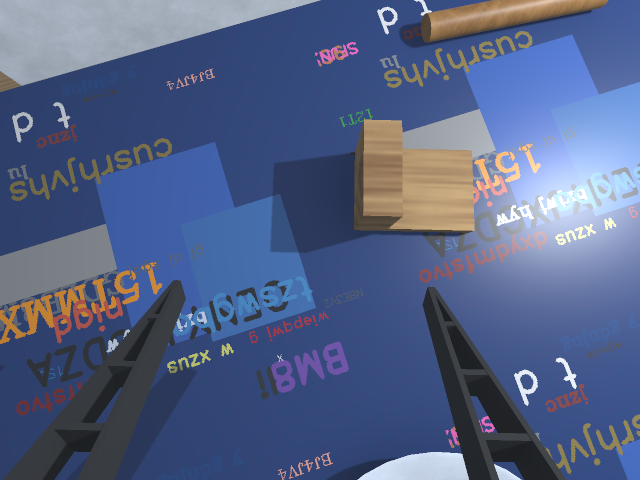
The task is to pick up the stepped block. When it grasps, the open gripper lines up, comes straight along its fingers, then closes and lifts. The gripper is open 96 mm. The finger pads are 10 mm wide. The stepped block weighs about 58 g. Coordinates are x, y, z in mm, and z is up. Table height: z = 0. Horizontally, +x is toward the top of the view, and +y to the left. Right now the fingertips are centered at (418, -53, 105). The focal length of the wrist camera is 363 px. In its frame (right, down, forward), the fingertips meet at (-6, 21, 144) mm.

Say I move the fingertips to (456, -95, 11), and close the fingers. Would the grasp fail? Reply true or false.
true
